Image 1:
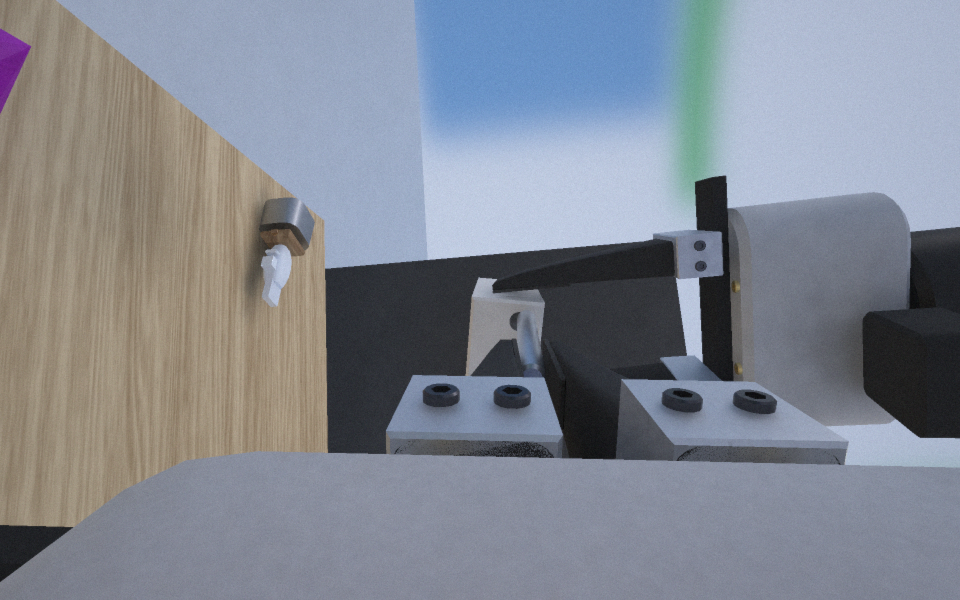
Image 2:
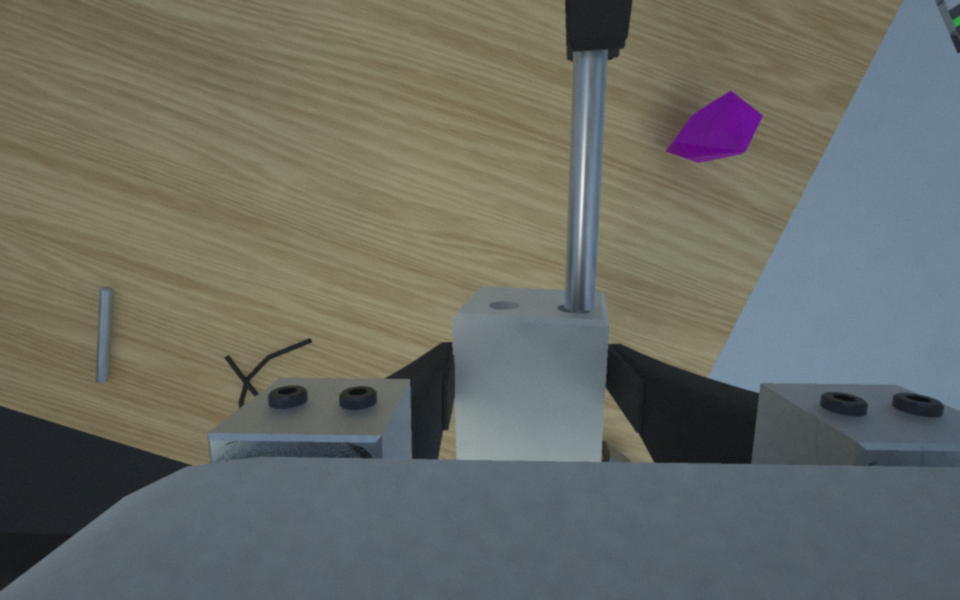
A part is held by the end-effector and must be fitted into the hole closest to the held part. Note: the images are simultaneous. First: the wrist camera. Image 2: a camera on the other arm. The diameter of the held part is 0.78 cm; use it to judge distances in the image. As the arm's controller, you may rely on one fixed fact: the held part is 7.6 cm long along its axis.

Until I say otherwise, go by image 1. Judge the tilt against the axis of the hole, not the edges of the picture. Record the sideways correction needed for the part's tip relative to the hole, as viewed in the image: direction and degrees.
Left, 2°
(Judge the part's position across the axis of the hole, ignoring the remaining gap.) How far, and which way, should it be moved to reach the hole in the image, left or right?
2.9 mm left
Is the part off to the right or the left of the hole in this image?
The right
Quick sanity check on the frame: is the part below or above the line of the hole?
Above
